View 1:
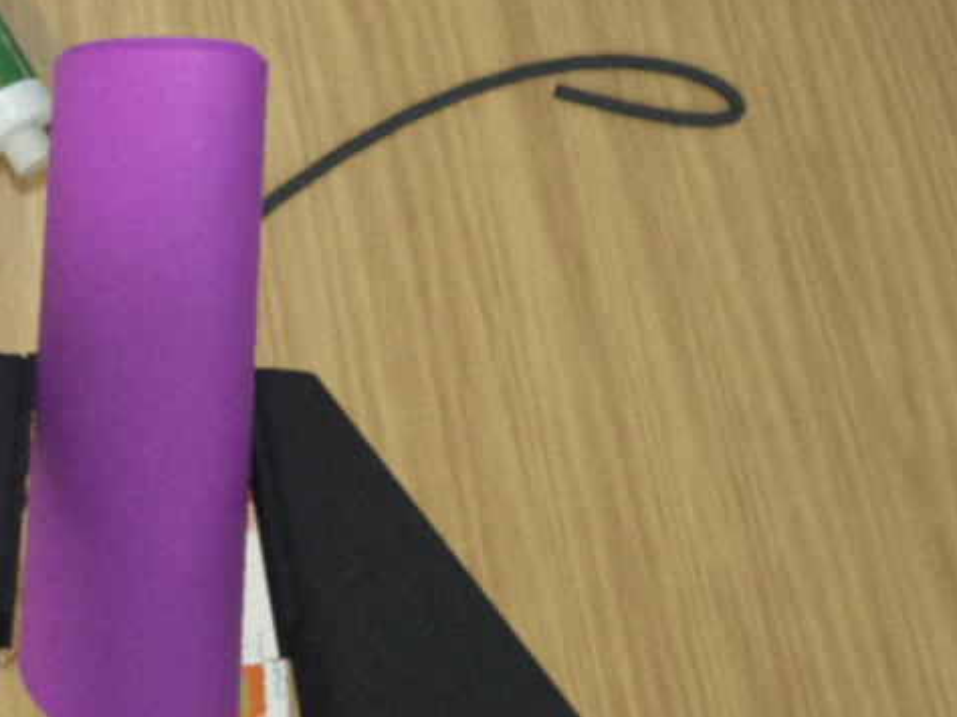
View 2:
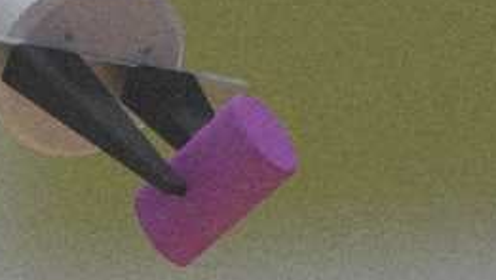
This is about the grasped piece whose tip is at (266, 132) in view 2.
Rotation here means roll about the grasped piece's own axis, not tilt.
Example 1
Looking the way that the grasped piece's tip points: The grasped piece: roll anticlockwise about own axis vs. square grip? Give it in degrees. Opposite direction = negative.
-15.6
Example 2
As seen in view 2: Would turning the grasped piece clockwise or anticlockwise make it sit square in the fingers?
Clockwise
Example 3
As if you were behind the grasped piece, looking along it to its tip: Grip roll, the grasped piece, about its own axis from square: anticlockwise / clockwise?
Clockwise
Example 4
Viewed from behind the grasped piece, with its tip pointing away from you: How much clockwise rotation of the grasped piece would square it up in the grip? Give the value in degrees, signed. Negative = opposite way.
-15.6
